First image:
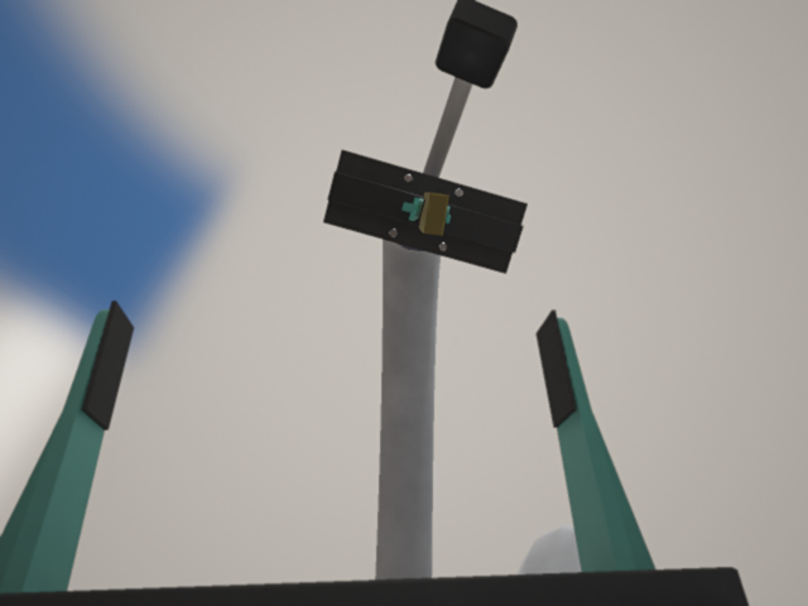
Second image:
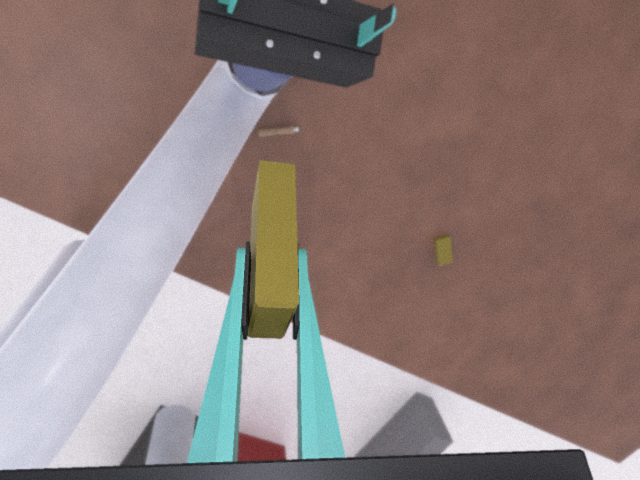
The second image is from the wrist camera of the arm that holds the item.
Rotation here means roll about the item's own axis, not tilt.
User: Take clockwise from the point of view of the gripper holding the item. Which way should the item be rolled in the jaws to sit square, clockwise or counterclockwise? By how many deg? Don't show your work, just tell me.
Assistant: counterclockwise, 7 deg
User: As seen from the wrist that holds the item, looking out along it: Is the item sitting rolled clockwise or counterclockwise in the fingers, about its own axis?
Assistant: clockwise
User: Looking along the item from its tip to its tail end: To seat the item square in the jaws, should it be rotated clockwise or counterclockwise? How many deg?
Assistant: clockwise, 7 deg
